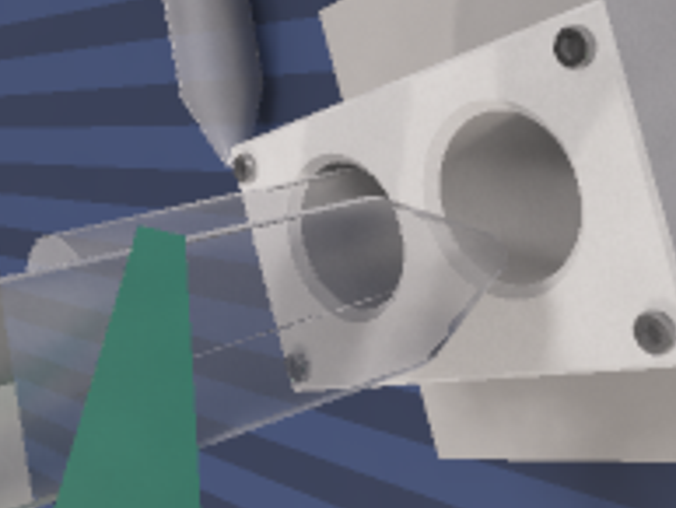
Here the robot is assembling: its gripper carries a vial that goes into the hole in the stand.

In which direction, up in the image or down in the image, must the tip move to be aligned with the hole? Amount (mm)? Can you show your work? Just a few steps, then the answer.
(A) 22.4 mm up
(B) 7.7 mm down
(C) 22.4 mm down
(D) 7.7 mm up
Tip at [491, 253], hole at [498, 200]
Gap along the axis ≈ 6.2 mm
Pushed straight in, it lands at [517, 244]
Its miss has a component of 48.1 px down in the image
Scale that way ≈ 6.27 px/mm
Offset = 48.1 / 6.27 = 7.7 mm
Answer: D

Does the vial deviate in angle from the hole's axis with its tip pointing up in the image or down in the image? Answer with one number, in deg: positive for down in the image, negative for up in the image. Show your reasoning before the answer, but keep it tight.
Tip at [491, 253]
50 mm back along its center line: [234, 327]
If it were straight, that would be at [237, 334]
The difference has a component of 7.5 px up in the image
At about 7.81 px/mm, that's 7.5 / 7.81 = 1.0 mm
Its back end leans asin(1.0 / 50) = 1° that way, so its tip points down in the image
Answer: 1

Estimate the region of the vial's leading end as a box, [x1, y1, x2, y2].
[476, 232, 507, 273]

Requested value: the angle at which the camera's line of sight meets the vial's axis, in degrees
43°

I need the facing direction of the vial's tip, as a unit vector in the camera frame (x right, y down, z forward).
[0.80, -0.16, 0.59]

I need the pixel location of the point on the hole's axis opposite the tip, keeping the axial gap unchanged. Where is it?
[472, 207]
